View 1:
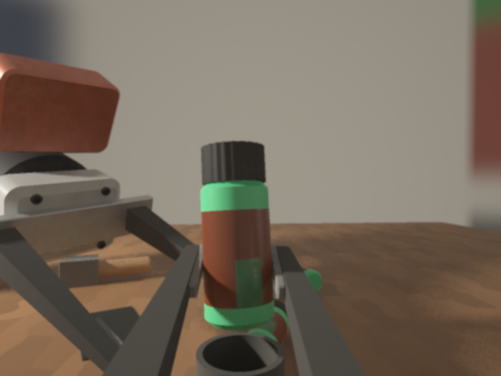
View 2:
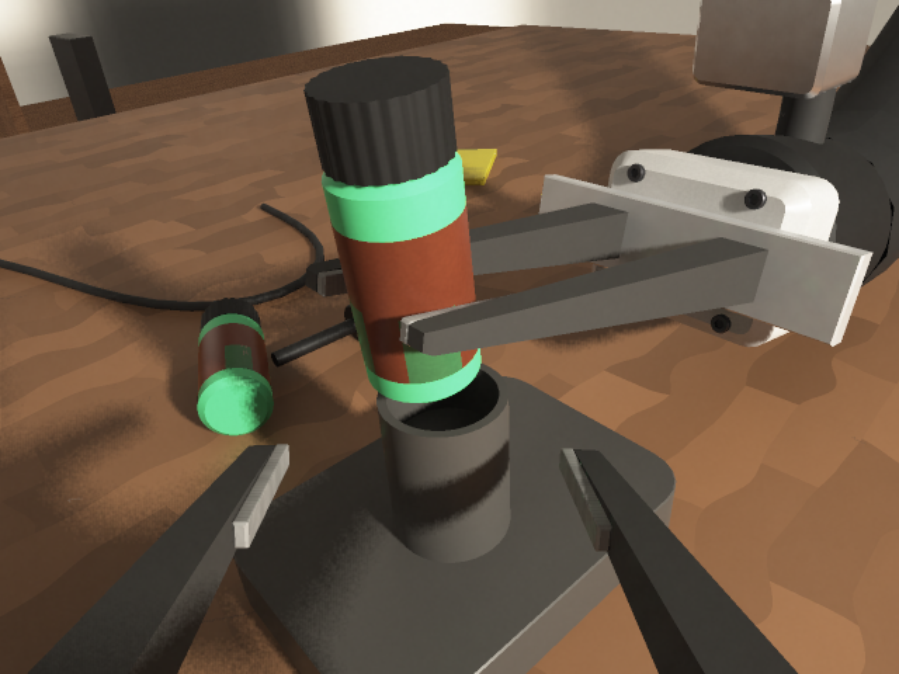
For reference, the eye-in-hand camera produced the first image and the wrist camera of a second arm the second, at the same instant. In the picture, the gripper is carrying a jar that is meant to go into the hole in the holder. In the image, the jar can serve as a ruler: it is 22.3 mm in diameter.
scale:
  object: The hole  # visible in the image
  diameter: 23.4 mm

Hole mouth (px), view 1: [240, 351]
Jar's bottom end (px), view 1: [240, 321]
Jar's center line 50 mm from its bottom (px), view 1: [233, 166]
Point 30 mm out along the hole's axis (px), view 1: [240, 254]
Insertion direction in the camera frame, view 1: [0.00, 1.00, 0.02]
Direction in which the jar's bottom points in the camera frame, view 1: [0.05, 1.00, -0.08]
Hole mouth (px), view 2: [442, 394]
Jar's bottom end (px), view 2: [425, 370]
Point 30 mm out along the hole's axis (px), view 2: [432, 262]
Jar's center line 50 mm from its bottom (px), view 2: [383, 120]
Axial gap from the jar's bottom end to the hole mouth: 7.9 mm
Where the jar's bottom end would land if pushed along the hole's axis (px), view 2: [428, 402]
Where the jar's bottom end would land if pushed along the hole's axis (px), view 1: [240, 345]
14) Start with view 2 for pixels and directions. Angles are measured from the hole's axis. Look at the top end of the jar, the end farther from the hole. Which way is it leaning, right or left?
Left
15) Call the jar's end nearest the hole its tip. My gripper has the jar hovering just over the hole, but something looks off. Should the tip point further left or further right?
Further left.
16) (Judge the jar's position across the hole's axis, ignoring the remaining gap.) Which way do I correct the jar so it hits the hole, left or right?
right
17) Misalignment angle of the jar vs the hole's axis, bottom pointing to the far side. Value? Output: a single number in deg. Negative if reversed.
5.6
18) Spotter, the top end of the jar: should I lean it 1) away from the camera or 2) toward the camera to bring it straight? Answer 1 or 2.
1
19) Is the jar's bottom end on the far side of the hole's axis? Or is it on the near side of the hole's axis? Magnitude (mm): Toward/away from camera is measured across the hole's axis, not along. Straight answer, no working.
Near side, 2.5 mm
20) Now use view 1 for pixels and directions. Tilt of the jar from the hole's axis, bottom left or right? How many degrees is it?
Right, 2.6°
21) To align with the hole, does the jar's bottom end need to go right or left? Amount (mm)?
Right, 0.1 mm
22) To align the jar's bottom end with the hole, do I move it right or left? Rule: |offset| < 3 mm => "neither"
neither
